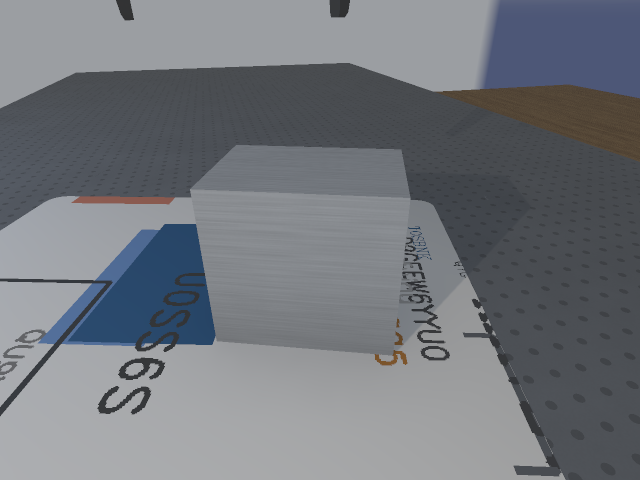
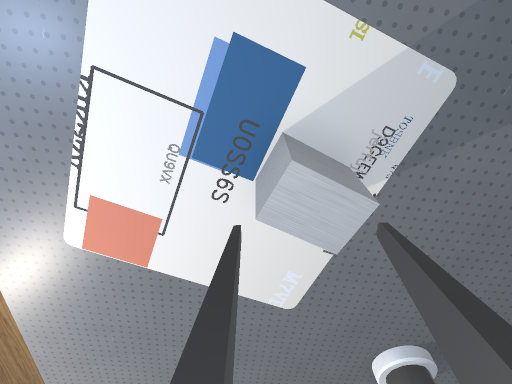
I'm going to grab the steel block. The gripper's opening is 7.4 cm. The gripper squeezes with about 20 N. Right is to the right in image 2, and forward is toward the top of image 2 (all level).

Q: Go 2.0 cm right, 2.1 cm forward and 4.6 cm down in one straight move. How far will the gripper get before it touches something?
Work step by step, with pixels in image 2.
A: Path of the gripper's tip: [309, 229] to [329, 161]
Height above the table: 12.3 cm to 7.7 cm
Nothing is in the way.
Answer: All the way
